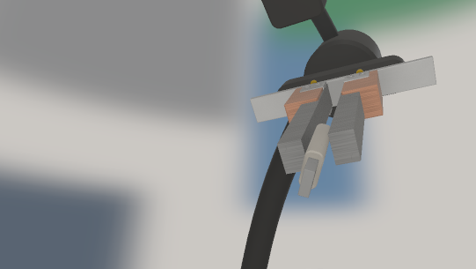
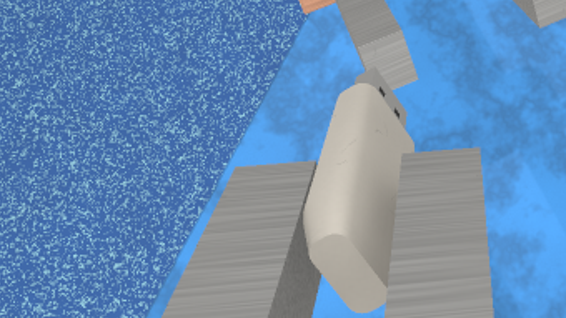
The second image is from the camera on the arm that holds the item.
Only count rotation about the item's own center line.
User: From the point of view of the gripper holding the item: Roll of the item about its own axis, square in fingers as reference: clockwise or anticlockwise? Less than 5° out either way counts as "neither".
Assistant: Anticlockwise
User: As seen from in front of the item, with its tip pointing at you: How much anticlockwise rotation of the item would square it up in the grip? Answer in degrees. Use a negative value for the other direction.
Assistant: 27
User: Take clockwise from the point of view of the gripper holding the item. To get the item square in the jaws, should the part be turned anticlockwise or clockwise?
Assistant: Clockwise
